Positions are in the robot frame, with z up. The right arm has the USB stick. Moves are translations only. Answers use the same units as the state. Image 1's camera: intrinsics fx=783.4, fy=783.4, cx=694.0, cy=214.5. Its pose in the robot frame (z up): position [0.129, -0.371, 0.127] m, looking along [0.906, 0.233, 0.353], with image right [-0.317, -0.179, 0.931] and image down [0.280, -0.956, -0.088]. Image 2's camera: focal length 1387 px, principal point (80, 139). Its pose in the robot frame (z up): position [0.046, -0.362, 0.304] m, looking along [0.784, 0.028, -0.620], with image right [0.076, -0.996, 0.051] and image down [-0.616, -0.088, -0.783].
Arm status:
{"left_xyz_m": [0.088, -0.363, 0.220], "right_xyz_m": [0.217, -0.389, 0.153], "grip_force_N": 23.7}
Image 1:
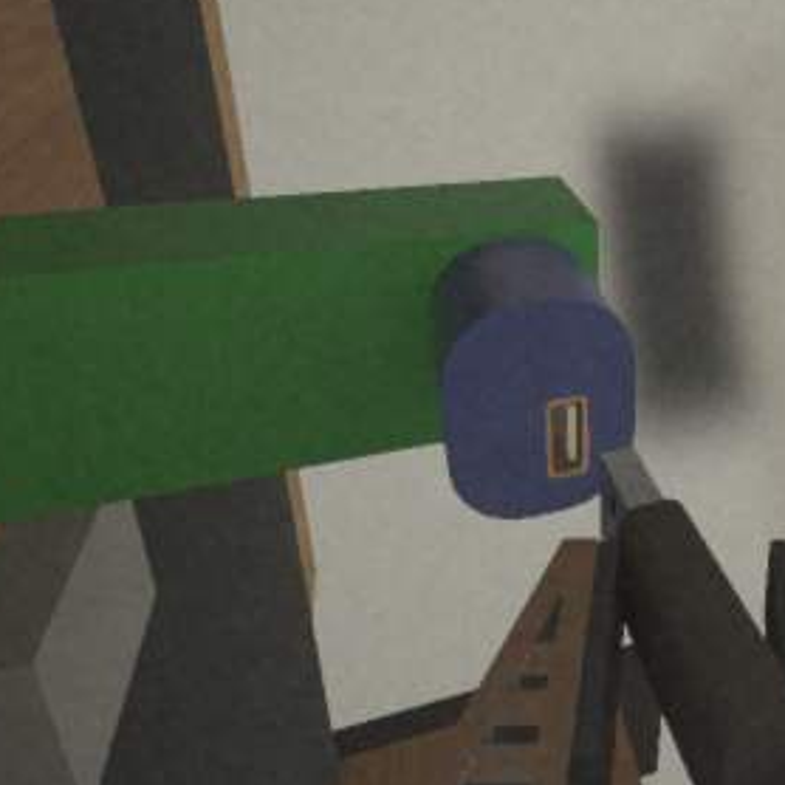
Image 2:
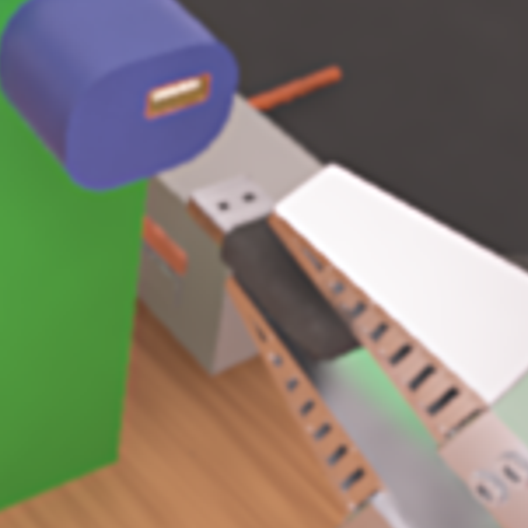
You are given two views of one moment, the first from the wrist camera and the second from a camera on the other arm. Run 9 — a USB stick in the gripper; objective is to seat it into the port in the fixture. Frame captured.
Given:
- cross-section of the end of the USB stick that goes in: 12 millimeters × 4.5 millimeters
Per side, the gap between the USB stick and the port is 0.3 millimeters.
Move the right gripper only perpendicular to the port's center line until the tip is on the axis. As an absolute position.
[0.222, -0.397, 0.153]
